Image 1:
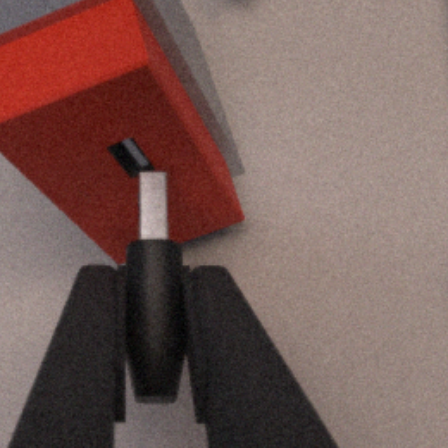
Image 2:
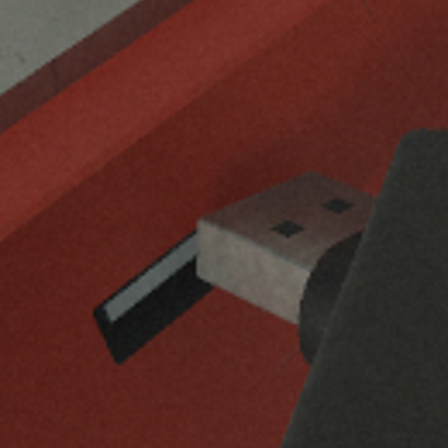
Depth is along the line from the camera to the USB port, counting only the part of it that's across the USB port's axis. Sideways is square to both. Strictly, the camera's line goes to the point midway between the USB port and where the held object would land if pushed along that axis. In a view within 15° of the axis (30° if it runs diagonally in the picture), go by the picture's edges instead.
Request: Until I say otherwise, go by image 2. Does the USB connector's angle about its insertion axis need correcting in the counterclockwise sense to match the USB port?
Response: Yes.
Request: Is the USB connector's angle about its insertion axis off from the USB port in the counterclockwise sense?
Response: No.
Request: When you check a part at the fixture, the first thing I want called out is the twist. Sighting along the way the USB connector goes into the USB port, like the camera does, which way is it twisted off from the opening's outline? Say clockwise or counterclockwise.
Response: clockwise
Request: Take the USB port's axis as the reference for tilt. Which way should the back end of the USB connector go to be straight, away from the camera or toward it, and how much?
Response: Toward the camera, 14 degrees.
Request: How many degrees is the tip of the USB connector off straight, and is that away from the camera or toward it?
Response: 14°, toward the camera
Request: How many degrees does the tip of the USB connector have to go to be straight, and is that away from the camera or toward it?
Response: 14°, away from the camera
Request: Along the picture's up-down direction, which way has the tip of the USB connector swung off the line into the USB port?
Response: Upward
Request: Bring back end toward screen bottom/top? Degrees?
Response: Toward screen top, 5°
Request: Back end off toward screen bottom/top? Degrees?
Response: Toward screen bottom, 5°
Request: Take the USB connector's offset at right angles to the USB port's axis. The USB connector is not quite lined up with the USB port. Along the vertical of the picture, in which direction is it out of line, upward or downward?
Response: Upward
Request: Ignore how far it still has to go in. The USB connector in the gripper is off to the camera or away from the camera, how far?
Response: Away from the camera, 4.1 mm.
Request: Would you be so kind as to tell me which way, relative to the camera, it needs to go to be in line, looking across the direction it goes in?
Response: Toward the camera
